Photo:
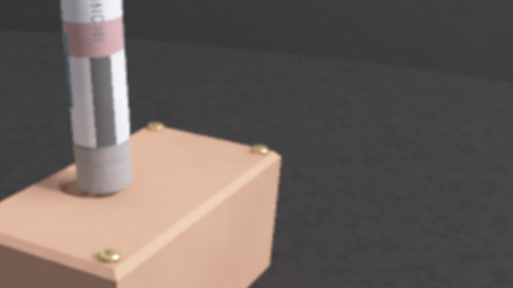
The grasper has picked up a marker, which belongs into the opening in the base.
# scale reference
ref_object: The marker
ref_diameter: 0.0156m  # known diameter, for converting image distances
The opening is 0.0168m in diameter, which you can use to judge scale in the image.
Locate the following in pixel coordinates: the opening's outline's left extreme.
(60, 185)
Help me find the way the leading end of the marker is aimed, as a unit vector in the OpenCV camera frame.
[0.04, 0.89, 0.46]
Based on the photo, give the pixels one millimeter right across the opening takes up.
3.5
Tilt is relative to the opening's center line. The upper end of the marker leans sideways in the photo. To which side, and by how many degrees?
Left, 5°
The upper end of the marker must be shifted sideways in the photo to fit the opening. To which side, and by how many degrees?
Right, 5°
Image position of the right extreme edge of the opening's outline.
(119, 186)
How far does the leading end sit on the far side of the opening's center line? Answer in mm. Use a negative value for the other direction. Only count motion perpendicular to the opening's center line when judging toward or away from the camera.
-3.2
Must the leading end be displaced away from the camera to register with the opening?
yes
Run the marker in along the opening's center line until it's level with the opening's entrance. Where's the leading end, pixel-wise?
(104, 190)
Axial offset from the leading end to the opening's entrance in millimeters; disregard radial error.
1.8 mm
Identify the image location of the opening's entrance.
(90, 185)
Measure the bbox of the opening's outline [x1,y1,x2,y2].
[60, 174, 119, 197]
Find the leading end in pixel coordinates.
(104, 184)
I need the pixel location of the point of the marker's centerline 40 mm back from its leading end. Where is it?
(94, 46)
